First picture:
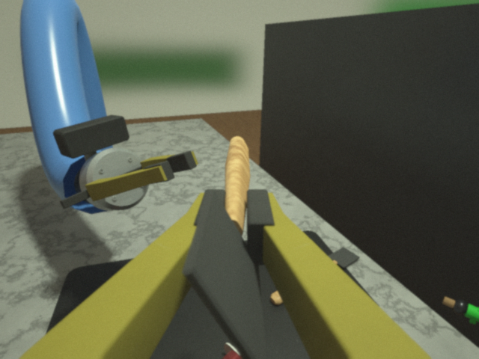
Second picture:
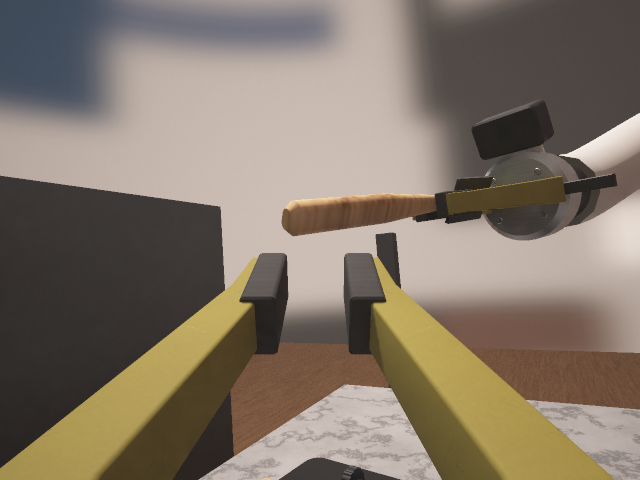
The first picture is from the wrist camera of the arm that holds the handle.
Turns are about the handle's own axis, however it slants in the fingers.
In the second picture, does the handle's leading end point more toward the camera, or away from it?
toward
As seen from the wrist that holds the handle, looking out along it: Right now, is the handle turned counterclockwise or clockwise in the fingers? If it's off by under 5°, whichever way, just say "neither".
counterclockwise
